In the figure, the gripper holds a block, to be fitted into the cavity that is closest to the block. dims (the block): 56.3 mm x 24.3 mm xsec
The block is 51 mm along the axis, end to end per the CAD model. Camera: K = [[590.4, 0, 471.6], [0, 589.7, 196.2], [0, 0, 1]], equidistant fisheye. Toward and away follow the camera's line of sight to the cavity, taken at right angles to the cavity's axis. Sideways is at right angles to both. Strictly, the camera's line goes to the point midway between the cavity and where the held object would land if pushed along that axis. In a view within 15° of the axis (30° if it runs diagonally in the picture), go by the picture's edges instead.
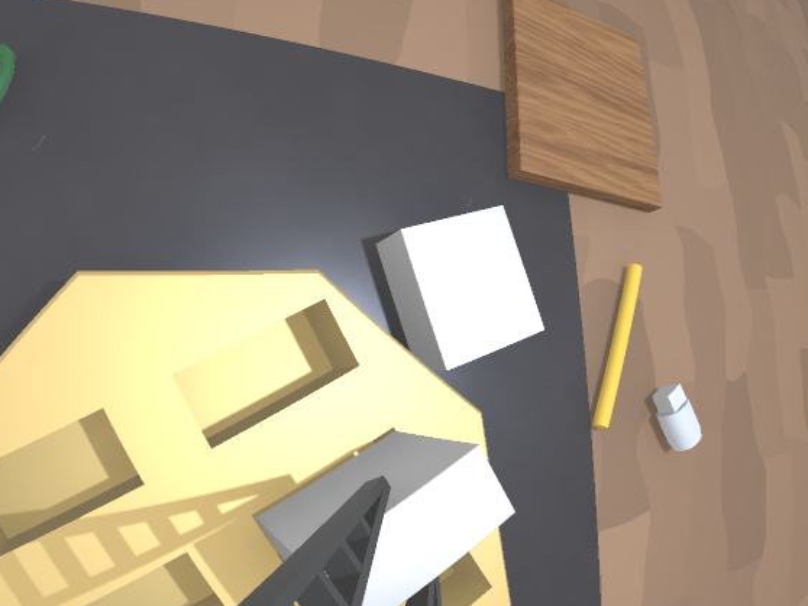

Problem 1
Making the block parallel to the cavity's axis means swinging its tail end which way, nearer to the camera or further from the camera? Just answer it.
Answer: Nearer

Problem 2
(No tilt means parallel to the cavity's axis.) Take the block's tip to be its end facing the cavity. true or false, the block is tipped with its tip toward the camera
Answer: true

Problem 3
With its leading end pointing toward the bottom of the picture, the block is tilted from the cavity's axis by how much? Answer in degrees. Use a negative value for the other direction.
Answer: -1
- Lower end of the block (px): [345, 503]
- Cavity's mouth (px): [344, 502]
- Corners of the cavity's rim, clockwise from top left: [251, 515], [393, 426], [428, 486], [294, 578]
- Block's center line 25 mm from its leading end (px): [377, 519]
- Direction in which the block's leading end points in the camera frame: [-0.55, 0.26, 0.79]
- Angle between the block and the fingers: 38°
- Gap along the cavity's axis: 0.0007 m
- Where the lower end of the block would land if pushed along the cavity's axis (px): [344, 502]
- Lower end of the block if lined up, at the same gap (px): [345, 502]
